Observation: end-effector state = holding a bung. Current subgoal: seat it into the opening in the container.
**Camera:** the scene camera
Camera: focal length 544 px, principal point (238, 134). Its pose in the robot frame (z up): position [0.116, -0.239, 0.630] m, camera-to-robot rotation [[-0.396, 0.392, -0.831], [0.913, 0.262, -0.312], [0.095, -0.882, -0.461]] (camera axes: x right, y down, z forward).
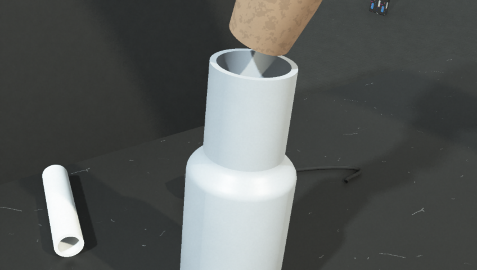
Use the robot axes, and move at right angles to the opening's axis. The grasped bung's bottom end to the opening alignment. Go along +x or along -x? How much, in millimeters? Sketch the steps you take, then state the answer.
Move right ≈ -1.0 mm, along [-0.34, 0.94, 0.00]
Move to the far side ≈ 1.4 mm, along [-0.94, -0.34, 0.00]
x: -1.0 × -0.34 + 1.4 × -0.94 = -1.0 mm
Final answer: -x, 1.0 mm
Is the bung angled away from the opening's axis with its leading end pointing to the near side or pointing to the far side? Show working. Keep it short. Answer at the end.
Leading end at (259, 36)
10 mm back along its center line: (269, 15)
If it were straight, that would be at (262, 12)
The difference has a component of 1.0 px to the near side
At about 0.64 px/mm, that's 1.0 / 0.64 = 1.6 mm
Its tail end leans asin(1.6 / 10) = 9° that way, so its leading end points to the far side
Final answer: far side
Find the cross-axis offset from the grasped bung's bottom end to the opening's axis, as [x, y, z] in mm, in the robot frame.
[-1.0, -1.4, 0.0]
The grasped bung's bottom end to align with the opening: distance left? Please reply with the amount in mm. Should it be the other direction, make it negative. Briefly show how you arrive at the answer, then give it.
Leading end at (259, 36), opening at (254, 63)
Gap along the axis ≈ 12.7 mm
Pushed straight in, it lands at (256, 64)
Its miss has a component of 2.4 px right
Scale that way ≈ 2.32 px/mm
Offset = 2.4 / 2.32 = 1.0 mm
Final answer: 1.0
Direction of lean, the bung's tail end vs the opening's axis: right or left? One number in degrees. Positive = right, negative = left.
17
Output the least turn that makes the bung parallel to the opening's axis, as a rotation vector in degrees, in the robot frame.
[19, -3, 0]
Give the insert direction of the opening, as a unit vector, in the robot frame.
[0.00, 0.00, -1.00]
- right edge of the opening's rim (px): (291, 67)
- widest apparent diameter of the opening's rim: 76 px
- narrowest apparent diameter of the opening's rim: 26 px
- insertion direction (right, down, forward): [-0.10, 0.88, 0.46]
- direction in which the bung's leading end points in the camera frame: [-0.37, 0.73, 0.58]
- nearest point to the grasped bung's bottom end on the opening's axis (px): (257, 35)
